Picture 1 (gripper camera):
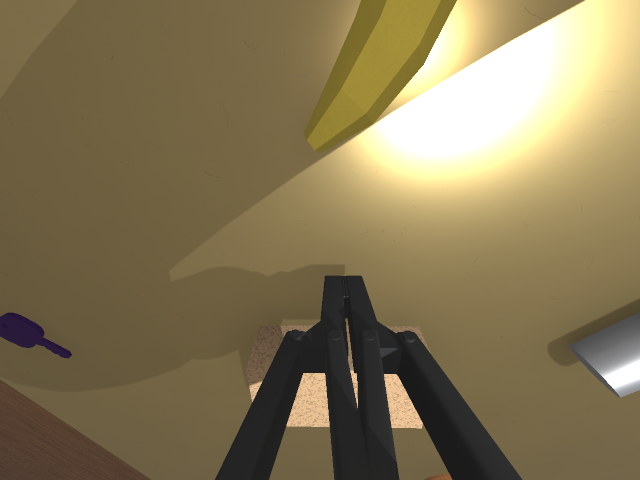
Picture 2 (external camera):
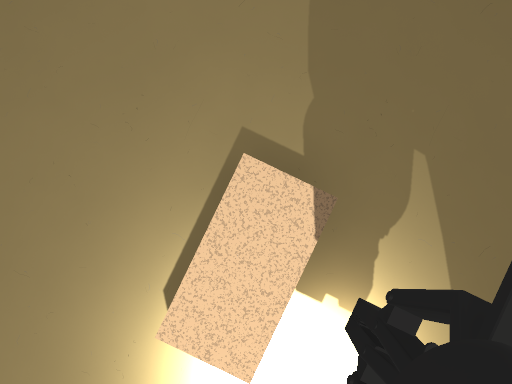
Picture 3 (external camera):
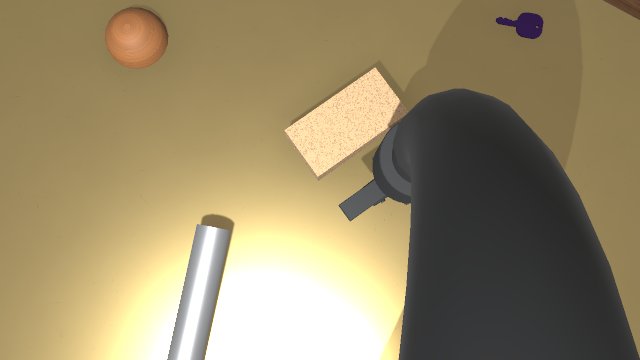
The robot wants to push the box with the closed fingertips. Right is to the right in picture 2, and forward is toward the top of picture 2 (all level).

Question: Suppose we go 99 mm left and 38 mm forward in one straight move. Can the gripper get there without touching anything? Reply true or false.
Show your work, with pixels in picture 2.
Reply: Path of the gripper's tip: (362, 318) to (191, 252)
Height above the table: 17 mm to 17 mm
After 39 mm, a finger hits the box at (290, 285).
Answer: false
